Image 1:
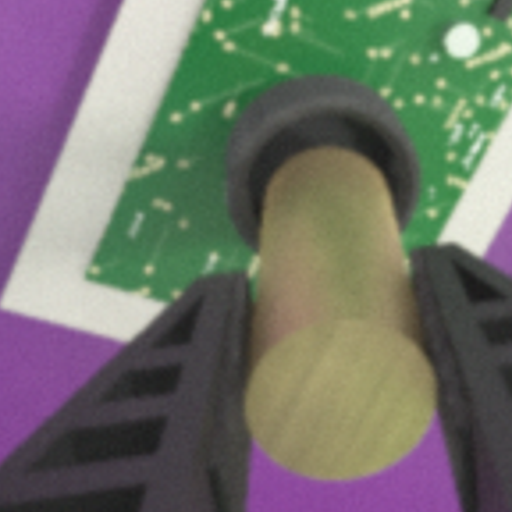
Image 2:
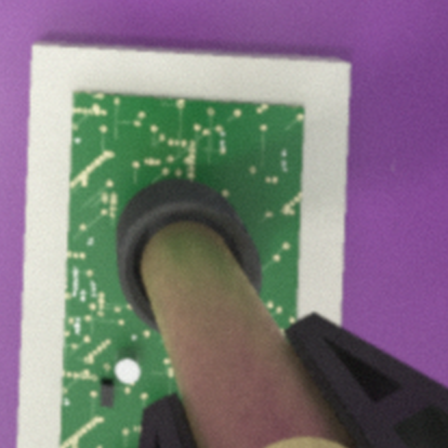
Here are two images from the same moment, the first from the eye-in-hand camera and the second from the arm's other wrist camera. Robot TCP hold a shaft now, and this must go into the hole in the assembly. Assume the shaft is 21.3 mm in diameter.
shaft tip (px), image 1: (327, 205)
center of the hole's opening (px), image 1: (326, 189)
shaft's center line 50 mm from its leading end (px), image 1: (340, 386)
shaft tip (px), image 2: (186, 266)
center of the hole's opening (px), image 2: (189, 272)
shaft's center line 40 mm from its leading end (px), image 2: (261, 424)
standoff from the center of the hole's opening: 1.3 mm
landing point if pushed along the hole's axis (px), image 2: (185, 263)
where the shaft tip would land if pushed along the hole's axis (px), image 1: (326, 202)

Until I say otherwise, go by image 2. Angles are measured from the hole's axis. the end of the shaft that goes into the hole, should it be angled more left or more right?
right

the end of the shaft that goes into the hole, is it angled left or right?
left

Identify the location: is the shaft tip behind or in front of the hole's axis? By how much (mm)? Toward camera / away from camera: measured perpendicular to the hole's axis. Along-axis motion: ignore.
in front, 2.3 mm

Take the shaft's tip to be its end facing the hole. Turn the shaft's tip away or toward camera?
away
